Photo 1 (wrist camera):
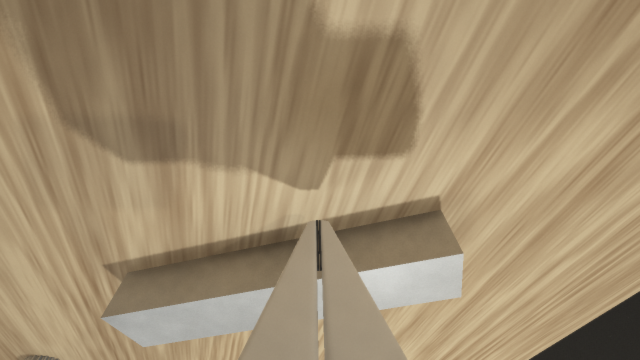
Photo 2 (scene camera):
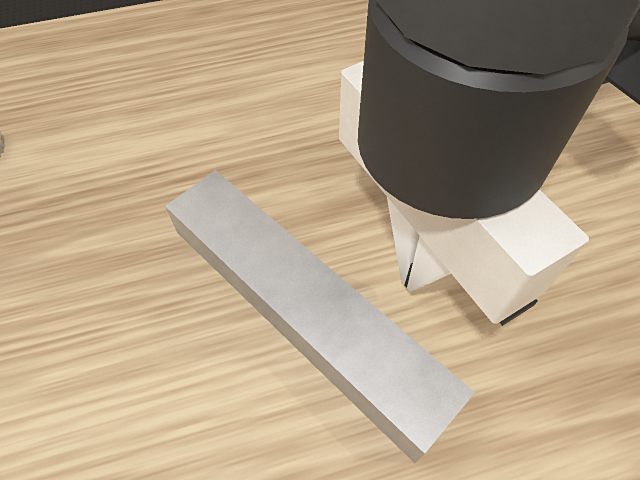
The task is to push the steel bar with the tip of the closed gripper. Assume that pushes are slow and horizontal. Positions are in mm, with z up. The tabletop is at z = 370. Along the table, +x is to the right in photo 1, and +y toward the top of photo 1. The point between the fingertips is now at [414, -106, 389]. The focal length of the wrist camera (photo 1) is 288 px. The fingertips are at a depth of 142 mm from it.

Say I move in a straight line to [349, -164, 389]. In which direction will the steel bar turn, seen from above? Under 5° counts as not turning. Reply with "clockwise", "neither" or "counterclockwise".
counterclockwise

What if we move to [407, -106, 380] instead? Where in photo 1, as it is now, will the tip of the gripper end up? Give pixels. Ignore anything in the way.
[304, 210]

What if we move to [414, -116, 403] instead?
[318, 257]
